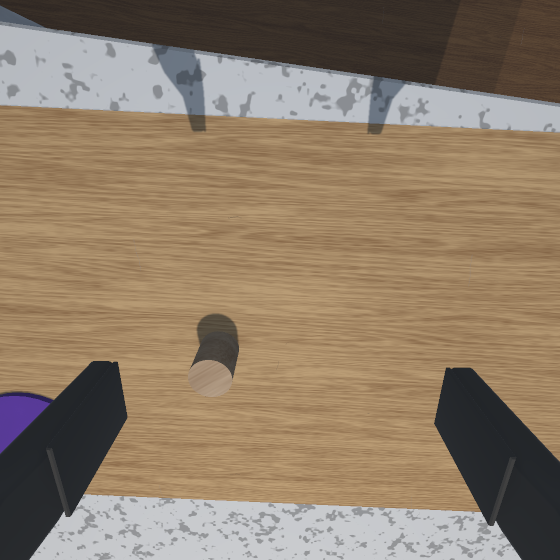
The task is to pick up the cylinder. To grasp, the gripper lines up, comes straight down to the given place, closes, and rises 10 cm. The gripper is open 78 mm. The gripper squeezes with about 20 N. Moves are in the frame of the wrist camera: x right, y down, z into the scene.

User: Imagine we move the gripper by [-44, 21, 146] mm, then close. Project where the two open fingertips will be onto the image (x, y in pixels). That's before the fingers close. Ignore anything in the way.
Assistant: [154, 353] and [272, 356]

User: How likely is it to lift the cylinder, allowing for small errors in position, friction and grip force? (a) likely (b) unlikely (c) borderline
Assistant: a
